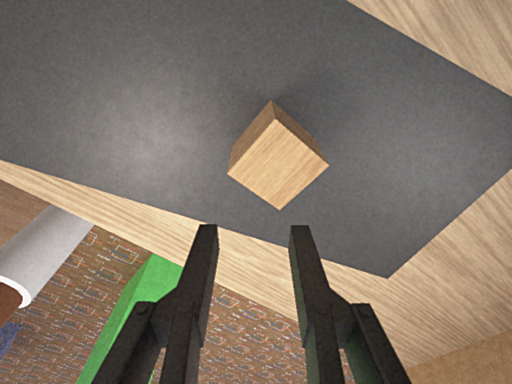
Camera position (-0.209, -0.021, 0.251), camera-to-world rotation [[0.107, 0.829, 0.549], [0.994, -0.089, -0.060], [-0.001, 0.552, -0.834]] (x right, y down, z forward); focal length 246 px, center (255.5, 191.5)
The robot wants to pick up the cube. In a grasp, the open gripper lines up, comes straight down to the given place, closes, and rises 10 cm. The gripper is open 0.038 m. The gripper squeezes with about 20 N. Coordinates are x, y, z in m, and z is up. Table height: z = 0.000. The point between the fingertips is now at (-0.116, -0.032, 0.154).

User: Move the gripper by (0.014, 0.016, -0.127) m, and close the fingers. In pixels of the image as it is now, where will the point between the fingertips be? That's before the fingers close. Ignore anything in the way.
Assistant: (272, 156)

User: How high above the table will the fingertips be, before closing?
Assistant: 0.027 m

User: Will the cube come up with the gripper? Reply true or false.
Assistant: false
